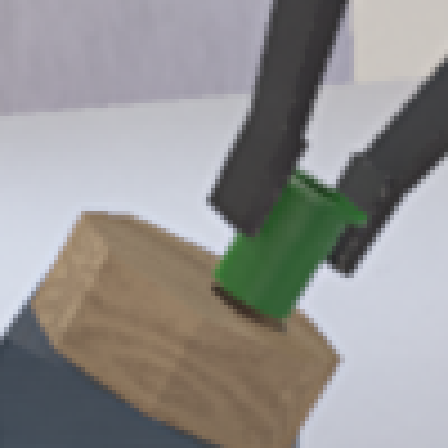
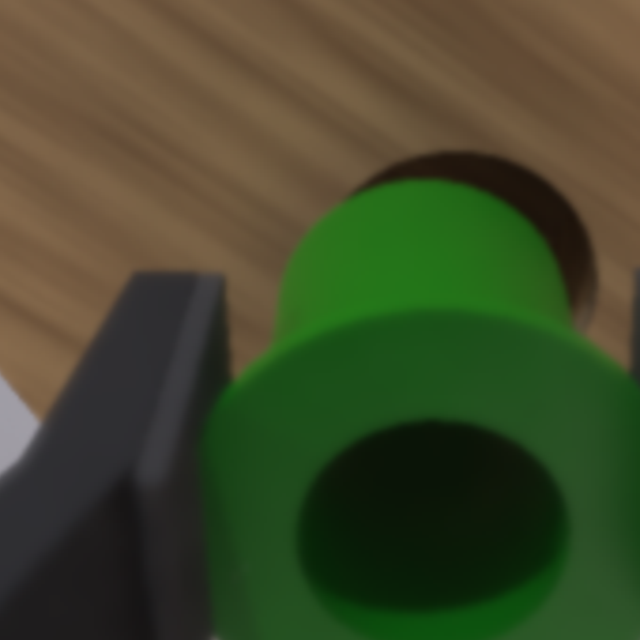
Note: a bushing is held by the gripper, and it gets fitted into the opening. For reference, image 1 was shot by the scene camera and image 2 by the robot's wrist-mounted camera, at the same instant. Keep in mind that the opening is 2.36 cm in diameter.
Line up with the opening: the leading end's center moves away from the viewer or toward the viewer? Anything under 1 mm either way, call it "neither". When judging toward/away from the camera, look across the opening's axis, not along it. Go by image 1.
away
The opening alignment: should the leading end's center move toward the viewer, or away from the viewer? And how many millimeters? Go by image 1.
2.6 mm away
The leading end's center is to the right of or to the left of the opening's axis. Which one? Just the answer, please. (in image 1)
left
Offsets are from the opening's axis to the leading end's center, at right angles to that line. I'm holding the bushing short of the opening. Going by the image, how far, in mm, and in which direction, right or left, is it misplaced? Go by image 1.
1.5 mm, left
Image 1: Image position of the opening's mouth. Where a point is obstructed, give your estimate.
(249, 308)
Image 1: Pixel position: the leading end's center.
(250, 295)
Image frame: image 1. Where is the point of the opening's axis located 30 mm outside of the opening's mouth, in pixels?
(306, 211)
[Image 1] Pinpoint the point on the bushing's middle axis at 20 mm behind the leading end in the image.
(289, 231)
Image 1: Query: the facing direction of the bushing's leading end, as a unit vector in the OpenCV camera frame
[-0.53, 0.81, 0.24]
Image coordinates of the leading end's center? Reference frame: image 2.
(421, 317)
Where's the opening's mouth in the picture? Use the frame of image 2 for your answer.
(455, 287)
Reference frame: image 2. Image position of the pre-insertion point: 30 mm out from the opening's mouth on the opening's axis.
(464, 467)
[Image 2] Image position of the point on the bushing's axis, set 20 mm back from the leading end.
(428, 436)
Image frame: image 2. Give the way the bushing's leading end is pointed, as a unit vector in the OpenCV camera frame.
[-0.02, -0.47, 0.88]
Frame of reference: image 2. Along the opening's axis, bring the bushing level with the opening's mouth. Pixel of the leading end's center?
(421, 299)
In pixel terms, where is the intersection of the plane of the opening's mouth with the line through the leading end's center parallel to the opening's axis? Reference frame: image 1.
(243, 307)
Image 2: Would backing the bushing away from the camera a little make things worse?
Yes
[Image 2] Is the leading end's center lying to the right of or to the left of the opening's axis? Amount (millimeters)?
2.8 mm left
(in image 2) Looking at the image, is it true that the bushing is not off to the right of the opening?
Yes
